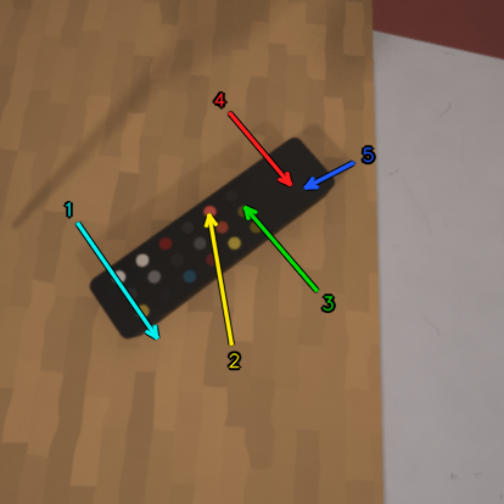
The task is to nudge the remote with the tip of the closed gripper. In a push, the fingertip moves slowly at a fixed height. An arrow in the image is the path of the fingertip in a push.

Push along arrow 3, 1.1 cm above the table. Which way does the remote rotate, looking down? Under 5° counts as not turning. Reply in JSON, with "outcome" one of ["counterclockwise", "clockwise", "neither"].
{"outcome": "counterclockwise"}
